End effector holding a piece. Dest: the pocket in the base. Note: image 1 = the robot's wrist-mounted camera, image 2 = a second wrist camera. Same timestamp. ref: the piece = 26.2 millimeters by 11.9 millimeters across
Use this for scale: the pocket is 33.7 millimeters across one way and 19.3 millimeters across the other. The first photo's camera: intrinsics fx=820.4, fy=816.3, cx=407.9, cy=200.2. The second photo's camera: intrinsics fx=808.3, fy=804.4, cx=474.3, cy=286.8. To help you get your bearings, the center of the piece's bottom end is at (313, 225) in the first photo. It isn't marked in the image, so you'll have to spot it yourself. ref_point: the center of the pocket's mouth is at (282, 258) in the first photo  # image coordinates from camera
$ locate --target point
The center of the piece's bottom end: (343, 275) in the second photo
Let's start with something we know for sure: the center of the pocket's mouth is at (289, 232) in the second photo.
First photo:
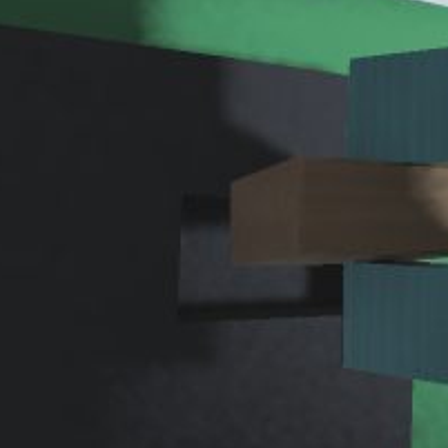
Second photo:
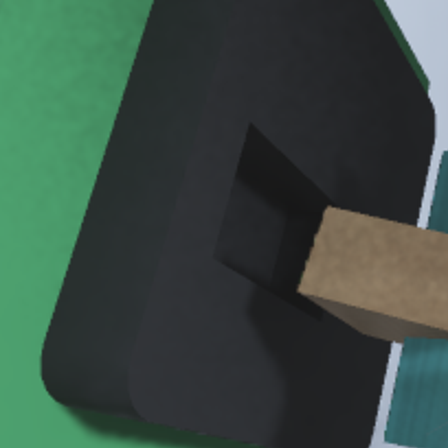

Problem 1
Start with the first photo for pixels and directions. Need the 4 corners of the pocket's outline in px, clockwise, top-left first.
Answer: (182, 193), (373, 202), (369, 314), (177, 322)
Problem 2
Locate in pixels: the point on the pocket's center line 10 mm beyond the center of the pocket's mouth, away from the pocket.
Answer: (311, 262)
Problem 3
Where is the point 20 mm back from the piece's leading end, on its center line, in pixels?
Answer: (378, 211)
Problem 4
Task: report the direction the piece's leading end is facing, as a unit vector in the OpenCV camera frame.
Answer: [-0.52, 0.12, 0.85]
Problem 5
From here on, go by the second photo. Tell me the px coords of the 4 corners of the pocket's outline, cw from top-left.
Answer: (249, 121), (346, 214), (321, 322), (212, 258)
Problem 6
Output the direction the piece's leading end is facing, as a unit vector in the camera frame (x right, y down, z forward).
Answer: [-0.94, -0.23, 0.25]
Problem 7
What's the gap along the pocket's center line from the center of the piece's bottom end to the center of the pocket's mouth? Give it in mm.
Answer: 10.3 mm
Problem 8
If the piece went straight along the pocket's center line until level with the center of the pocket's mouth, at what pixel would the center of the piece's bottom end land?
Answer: (280, 268)
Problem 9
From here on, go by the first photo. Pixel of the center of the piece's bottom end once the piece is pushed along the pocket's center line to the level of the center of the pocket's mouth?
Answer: (284, 223)
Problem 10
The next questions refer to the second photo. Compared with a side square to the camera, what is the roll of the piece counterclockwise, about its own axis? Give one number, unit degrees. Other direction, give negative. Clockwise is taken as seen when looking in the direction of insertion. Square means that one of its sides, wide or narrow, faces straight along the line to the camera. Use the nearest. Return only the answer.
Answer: -11
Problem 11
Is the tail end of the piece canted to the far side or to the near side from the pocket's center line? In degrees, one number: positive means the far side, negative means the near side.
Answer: +1
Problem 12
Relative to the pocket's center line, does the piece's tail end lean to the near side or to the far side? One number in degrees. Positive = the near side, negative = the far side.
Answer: -1
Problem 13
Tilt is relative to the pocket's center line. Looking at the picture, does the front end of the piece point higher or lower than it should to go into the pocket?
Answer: higher
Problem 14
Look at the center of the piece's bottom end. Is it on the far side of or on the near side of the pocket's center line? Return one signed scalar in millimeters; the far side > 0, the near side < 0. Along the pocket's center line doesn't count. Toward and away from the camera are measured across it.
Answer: -1.6
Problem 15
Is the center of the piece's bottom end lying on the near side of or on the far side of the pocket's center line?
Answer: near side
